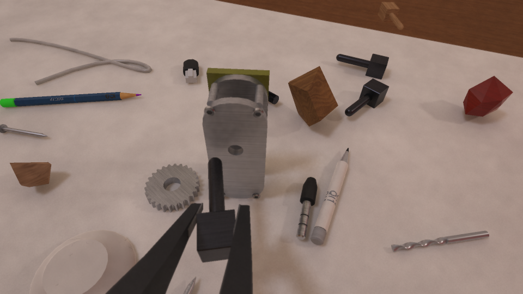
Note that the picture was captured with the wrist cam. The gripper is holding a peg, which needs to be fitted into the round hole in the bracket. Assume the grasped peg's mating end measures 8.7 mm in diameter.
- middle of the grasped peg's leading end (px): (214, 158)
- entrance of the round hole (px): (235, 150)
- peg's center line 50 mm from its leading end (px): (218, 237)
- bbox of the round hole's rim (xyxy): [227, 145, 243, 155]
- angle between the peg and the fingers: 41°
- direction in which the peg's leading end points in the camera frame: [-0.14, -0.79, 0.59]
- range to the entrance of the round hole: 18.5 cm
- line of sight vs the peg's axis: 55°
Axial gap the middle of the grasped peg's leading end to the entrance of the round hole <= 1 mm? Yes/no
no
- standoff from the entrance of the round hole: 6.4 mm
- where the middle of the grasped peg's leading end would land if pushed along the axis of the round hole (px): (216, 150)
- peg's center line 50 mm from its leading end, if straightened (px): (201, 233)
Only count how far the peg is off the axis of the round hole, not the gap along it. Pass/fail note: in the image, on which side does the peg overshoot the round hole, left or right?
Left
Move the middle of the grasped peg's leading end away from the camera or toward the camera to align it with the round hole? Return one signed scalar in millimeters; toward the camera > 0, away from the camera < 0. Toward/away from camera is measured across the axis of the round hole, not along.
3.3
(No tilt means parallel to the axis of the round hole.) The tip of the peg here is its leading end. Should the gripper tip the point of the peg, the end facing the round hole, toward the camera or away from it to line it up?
Away from it
